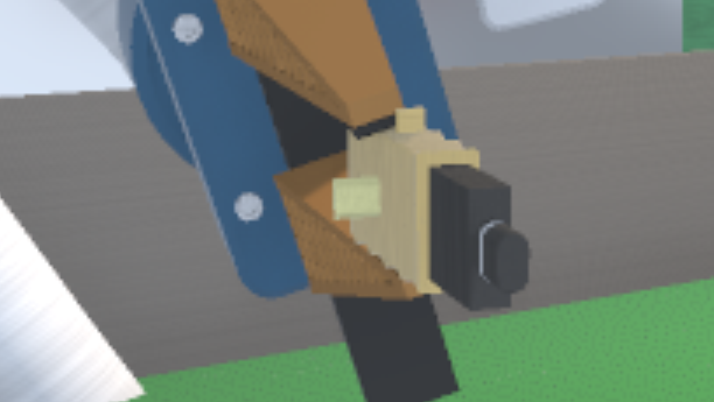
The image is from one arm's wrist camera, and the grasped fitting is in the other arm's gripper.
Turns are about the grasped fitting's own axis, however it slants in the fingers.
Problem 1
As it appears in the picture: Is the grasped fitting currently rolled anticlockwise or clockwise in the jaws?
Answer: clockwise

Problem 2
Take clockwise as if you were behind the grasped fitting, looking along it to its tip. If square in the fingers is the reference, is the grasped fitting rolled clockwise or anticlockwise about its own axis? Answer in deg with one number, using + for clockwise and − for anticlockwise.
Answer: -17

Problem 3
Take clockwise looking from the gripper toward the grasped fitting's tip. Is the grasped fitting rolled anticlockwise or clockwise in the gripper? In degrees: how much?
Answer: 17 degrees anticlockwise

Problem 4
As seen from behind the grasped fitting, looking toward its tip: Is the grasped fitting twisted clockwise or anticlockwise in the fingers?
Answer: anticlockwise
